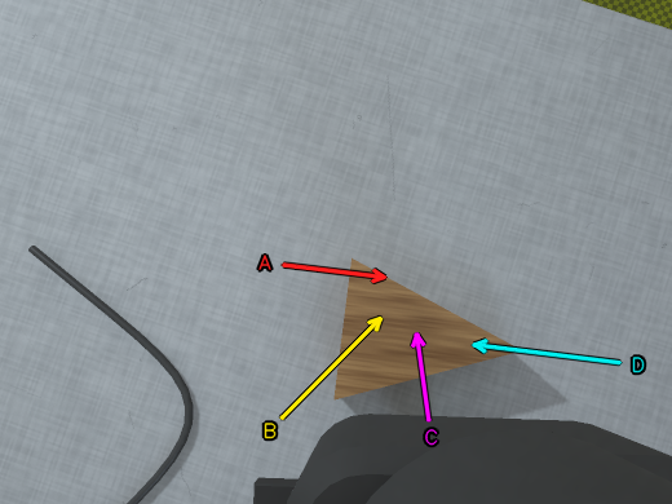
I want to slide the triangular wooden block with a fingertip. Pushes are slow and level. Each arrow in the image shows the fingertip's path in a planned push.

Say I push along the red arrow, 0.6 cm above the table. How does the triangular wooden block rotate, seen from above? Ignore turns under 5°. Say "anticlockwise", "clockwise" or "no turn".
clockwise
